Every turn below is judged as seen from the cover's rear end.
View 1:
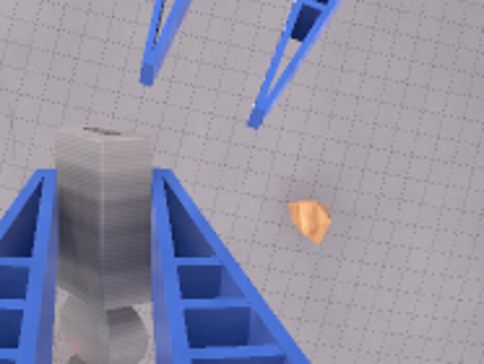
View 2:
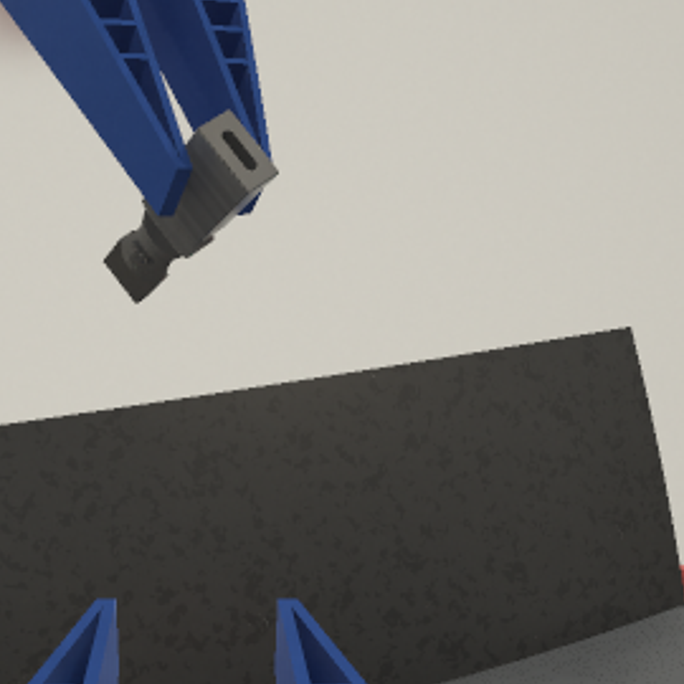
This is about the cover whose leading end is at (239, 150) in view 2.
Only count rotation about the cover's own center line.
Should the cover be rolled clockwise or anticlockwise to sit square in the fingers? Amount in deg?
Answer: 30° anticlockwise
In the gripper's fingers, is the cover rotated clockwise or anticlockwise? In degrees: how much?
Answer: 30° clockwise
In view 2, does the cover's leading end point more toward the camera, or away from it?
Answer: toward
